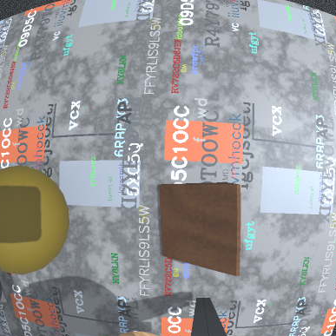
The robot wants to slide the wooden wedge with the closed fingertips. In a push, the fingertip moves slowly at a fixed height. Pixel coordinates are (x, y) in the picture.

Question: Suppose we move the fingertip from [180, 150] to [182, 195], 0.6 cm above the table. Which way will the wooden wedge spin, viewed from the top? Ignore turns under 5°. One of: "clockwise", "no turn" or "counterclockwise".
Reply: counterclockwise
